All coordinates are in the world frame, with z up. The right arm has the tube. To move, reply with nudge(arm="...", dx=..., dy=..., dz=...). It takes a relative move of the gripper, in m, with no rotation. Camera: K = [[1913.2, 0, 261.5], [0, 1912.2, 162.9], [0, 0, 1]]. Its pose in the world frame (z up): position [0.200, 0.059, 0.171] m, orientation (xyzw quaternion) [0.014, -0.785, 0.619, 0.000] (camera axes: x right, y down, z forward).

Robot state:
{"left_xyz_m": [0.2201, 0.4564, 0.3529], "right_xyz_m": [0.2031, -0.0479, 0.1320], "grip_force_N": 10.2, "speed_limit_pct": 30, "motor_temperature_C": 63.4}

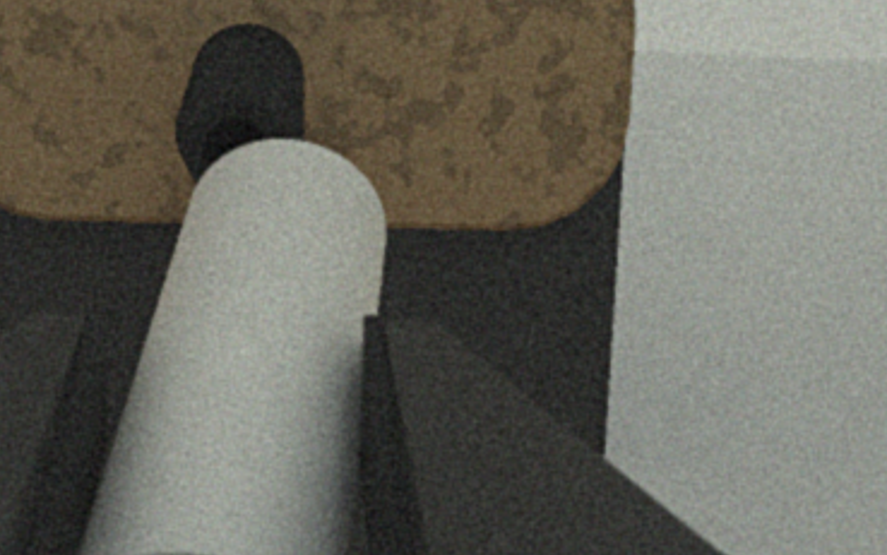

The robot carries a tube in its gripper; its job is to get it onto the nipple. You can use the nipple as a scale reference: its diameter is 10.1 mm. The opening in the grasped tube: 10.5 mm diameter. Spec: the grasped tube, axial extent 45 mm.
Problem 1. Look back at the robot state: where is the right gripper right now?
[0.2031, -0.0479, 0.1320]
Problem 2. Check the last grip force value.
10.2 N
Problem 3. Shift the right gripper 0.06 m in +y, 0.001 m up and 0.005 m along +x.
nudge(arm="right", dx=0.0050, dy=0.0600, dz=0.0010)
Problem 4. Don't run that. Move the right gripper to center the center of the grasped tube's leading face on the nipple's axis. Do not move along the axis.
nudge(arm="right", dx=0.0039, dy=0.0000, dz=0.0028)
